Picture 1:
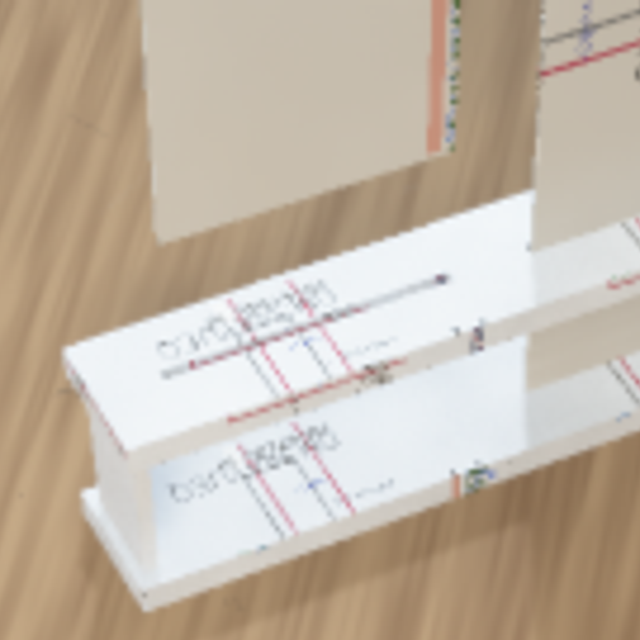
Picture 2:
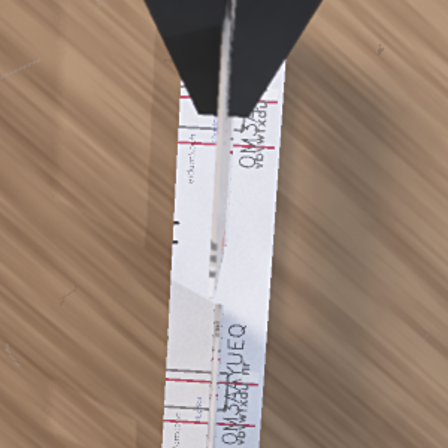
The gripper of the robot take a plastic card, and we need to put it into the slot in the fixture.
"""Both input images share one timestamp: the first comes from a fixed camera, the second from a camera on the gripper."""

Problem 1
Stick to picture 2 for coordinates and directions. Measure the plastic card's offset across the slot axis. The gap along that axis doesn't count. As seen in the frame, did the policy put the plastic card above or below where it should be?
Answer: Below

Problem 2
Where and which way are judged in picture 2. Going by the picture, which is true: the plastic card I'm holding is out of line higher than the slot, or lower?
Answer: lower

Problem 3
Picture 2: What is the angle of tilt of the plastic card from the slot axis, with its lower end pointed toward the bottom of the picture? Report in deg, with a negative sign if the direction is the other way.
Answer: -1

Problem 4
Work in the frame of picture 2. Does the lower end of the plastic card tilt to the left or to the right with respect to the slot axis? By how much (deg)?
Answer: 1° right

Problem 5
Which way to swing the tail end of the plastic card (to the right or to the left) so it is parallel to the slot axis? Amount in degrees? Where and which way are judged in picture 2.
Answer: 1° right

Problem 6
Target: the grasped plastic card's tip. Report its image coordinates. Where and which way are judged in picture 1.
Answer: (307, 196)

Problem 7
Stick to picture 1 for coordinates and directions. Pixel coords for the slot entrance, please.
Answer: (308, 325)

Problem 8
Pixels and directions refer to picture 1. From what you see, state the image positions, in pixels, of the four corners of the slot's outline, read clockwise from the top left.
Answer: (159, 371), (446, 272), (452, 280), (165, 379)

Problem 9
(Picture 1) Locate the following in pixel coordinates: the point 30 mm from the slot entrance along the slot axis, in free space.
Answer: (303, 186)

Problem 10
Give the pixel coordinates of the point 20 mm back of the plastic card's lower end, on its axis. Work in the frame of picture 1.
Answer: (306, 96)

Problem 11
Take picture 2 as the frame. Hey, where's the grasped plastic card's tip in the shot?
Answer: (229, 133)

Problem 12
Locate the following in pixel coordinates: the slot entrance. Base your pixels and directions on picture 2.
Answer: (229, 138)

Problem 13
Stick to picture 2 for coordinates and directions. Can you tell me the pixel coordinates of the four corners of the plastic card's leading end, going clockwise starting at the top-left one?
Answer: (234, 15), (238, 15), (224, 246), (220, 245)

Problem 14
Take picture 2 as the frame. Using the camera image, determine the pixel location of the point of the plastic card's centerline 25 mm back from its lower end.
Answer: (228, 125)

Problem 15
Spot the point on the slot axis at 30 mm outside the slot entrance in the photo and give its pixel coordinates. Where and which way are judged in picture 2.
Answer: (229, 129)

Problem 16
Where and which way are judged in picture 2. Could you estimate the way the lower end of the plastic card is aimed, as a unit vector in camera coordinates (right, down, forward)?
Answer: [0.03, -0.16, 0.99]

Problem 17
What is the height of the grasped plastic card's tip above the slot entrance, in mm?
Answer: 27.6

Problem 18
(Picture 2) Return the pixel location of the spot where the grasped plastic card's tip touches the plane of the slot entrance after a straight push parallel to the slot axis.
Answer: (228, 141)

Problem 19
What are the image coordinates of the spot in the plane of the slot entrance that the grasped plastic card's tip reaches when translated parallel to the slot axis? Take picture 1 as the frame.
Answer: (311, 324)

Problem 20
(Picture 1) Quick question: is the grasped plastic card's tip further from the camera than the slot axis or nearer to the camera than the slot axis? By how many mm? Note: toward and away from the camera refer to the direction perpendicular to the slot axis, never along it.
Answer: 0.2 mm further

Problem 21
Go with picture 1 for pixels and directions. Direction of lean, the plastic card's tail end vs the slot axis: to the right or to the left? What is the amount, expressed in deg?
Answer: 1° right
